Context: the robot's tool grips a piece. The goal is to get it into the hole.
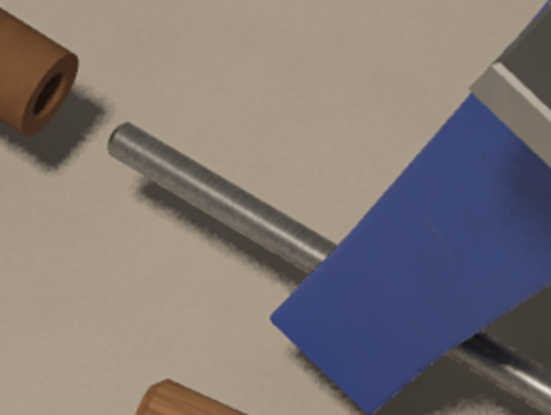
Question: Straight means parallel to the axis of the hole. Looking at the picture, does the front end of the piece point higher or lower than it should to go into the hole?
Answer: lower
